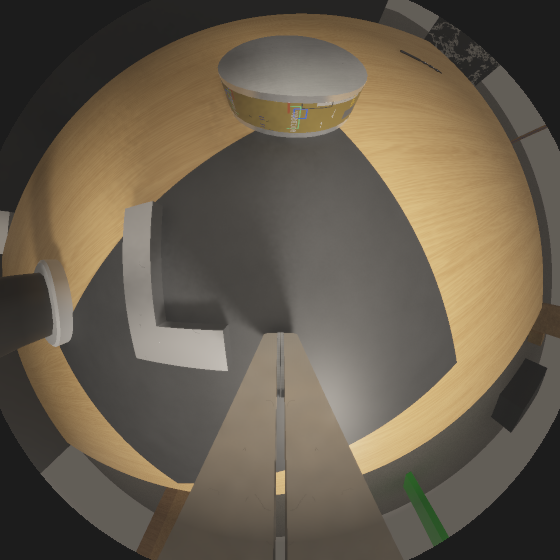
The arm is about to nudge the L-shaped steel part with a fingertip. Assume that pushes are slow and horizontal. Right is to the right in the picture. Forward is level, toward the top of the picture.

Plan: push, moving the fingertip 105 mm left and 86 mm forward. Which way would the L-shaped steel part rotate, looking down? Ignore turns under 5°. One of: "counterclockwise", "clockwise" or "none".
counterclockwise

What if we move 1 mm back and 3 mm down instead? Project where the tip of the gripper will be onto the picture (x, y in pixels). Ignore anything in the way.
(280, 337)
